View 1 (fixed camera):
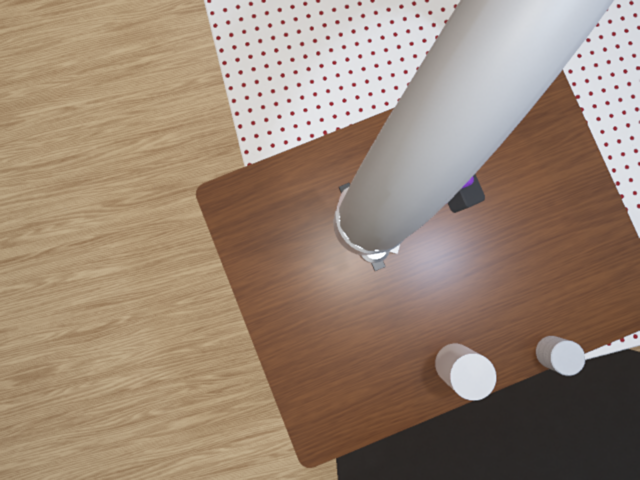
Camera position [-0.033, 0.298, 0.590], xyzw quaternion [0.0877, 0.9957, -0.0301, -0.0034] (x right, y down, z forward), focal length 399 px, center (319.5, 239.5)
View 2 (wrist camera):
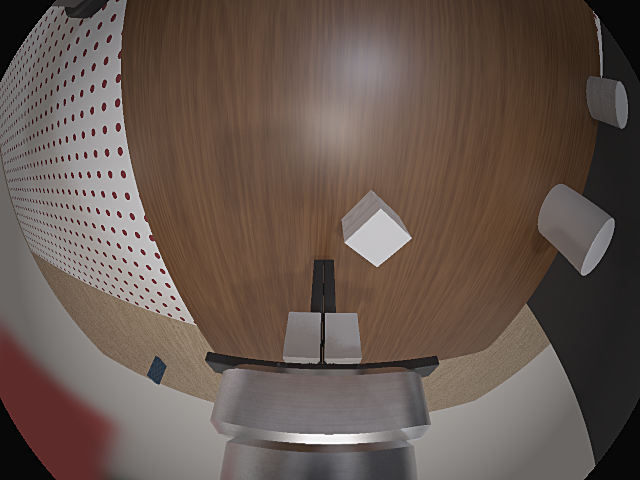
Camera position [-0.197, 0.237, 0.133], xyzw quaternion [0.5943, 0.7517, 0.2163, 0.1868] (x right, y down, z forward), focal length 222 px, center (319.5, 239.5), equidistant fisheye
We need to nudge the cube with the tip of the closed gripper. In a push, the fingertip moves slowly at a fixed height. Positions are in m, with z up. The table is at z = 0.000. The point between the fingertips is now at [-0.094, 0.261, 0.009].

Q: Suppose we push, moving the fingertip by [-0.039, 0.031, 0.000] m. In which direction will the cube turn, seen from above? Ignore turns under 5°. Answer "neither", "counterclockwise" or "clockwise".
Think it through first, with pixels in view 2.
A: The push goes from [323, 267] to [382, 232].
In view 2, it goes mostly right.
The center of mass is at [374, 227]. Projected to the push's height, it's at [373, 223].
The push's line passes below the center of mass.
Pushing right, below the center of mass, turns it counterclockwise.
Answer: counterclockwise

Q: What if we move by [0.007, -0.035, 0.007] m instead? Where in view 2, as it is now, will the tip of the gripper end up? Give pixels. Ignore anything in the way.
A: [274, 273]
